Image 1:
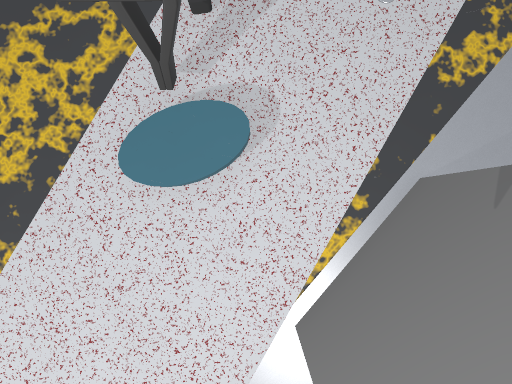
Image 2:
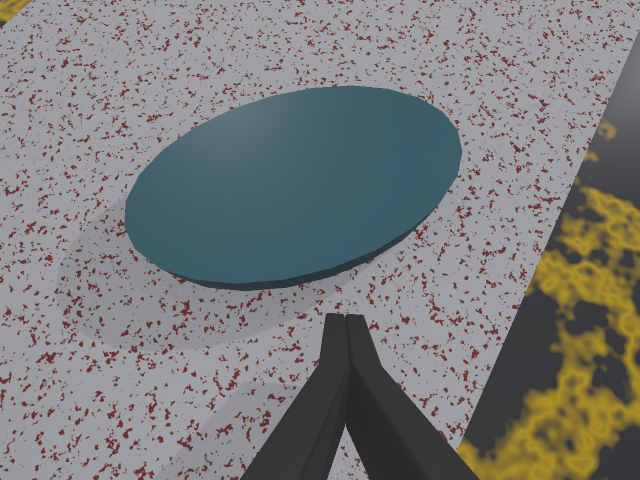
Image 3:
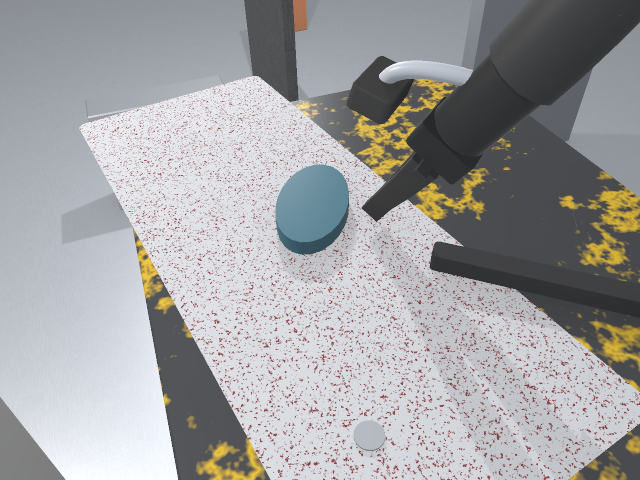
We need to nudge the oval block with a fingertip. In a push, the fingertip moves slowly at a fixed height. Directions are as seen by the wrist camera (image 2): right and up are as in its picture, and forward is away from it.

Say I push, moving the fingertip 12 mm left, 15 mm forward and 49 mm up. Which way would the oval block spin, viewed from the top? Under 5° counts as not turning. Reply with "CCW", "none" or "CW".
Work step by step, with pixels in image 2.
The push goes from [342, 342] to [308, 205].
In image 2, it goes mostly up.
The center of mass is at [300, 185].
The push's line passes through the center of mass.
Pushing up, through the center of mass, slides it with almost no turn.
Answer: none

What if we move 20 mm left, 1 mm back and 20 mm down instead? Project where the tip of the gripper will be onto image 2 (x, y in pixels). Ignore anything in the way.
[286, 399]

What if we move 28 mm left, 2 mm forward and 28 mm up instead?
[263, 262]
